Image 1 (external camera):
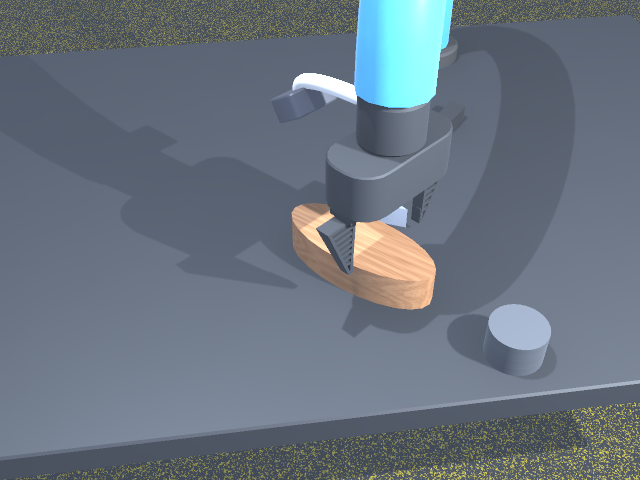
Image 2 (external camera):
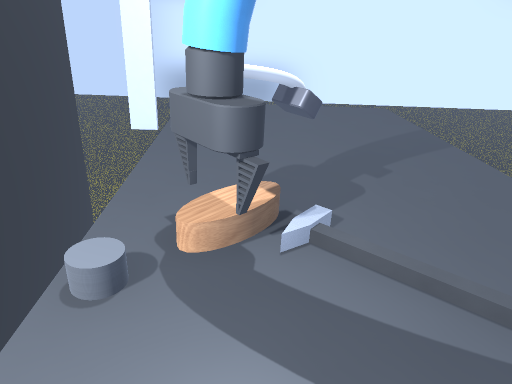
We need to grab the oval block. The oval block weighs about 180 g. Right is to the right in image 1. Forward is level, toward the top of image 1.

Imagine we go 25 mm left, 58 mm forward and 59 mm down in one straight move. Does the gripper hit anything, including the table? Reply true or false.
true
